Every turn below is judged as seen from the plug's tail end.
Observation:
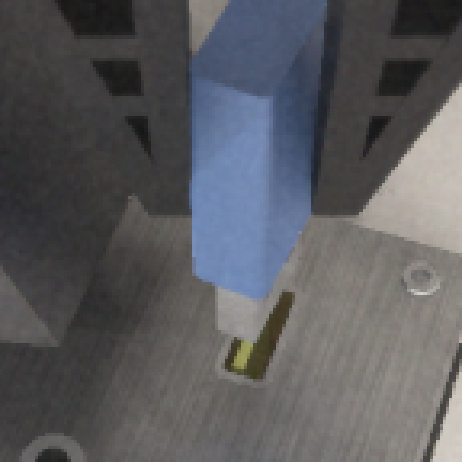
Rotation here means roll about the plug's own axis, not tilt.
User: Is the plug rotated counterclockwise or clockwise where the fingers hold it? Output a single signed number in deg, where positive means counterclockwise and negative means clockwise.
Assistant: -25
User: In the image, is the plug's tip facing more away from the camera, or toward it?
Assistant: away
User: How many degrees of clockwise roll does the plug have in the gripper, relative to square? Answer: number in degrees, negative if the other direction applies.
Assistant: 25
